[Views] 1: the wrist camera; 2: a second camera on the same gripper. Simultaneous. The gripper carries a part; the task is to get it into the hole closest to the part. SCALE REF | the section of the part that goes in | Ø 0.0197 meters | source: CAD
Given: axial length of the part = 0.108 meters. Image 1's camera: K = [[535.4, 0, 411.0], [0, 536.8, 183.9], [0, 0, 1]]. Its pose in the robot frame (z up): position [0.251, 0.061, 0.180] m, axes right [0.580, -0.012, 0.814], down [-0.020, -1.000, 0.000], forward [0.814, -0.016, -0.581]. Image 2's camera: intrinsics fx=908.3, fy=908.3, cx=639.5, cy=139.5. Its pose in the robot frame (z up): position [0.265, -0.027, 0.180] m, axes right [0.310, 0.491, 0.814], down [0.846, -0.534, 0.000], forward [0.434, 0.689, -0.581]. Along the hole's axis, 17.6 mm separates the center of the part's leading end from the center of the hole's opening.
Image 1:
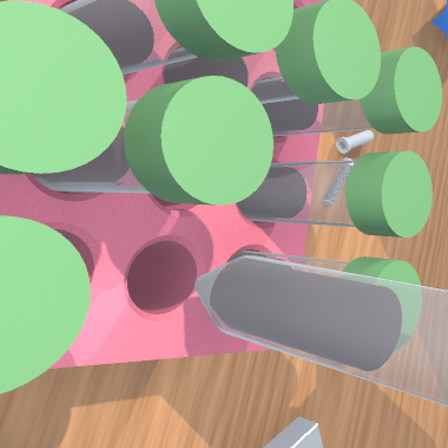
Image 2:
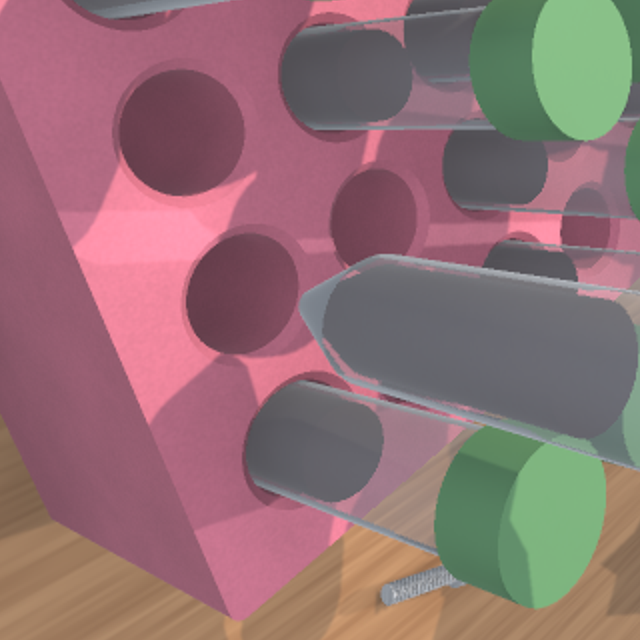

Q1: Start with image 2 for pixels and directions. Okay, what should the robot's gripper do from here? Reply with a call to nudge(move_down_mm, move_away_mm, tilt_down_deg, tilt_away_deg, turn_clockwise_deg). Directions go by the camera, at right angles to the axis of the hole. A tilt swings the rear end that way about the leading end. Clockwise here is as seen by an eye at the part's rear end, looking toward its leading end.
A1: nudge(0.1, 0.1, -2, 1, 0)

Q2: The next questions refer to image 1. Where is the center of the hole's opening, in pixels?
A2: [167, 277]

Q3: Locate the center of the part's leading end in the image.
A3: [202, 284]

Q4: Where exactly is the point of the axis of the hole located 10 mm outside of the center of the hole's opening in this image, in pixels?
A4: [187, 281]

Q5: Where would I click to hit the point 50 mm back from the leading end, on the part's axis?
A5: [341, 319]

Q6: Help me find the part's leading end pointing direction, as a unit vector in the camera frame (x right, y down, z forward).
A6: [-0.81, -0.04, 0.58]

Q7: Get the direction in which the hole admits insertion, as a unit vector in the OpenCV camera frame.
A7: [-0.81, 0.00, 0.58]

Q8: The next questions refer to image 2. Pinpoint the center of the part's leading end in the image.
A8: [312, 304]

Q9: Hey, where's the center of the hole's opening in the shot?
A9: [251, 294]

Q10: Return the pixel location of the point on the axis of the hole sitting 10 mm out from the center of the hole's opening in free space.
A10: [285, 300]

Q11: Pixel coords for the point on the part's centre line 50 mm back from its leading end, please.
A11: [537, 355]

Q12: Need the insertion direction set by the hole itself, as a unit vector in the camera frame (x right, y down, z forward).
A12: [-0.81, 0.00, 0.58]

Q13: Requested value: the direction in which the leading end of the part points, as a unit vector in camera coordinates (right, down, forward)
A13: [-0.79, -0.02, 0.61]

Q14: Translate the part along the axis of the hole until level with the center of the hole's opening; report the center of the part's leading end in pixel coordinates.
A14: [250, 293]

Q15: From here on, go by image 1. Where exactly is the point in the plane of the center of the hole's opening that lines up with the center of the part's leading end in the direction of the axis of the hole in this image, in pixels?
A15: [166, 277]
